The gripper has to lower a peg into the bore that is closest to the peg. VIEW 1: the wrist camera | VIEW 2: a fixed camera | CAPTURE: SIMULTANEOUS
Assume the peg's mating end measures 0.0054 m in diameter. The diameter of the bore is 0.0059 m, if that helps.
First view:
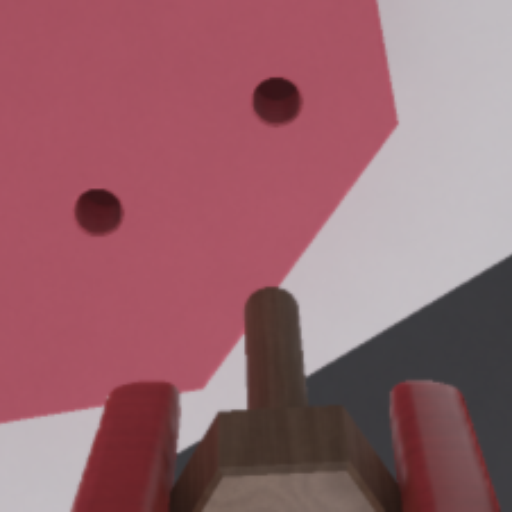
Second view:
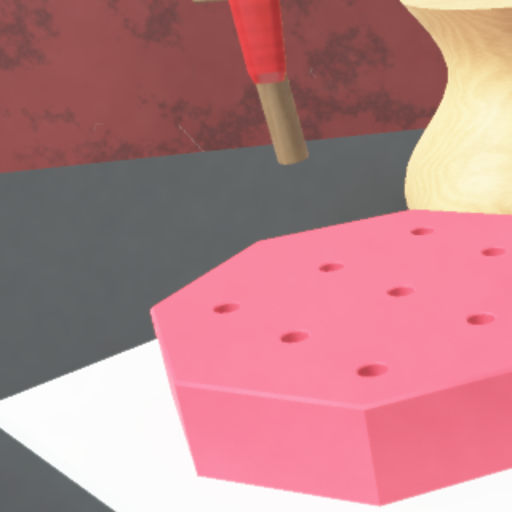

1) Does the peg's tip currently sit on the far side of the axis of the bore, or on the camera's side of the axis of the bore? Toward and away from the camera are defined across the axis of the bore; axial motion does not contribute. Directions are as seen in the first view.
far side
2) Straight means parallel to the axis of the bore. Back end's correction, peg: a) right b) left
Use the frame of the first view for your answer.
b
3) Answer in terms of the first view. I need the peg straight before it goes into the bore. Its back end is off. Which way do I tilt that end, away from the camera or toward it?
Toward the camera.
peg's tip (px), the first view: (271, 311)
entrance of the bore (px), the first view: (276, 101)
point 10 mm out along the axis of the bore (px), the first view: (275, 127)
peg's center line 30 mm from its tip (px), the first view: (283, 499)
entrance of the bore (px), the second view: (372, 369)
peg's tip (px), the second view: (293, 158)
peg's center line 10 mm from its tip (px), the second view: (278, 103)
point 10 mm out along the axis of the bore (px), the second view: (365, 322)
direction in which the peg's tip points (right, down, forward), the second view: [0.16, 0.85, 0.50]
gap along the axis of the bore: 43.0 mm
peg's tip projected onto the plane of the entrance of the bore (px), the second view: (332, 375)
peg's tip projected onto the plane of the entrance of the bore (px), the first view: (274, 162)
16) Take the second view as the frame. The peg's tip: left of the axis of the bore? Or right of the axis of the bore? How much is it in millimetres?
left, 7.8 mm
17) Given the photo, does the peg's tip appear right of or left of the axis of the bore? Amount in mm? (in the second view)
left, 7.8 mm
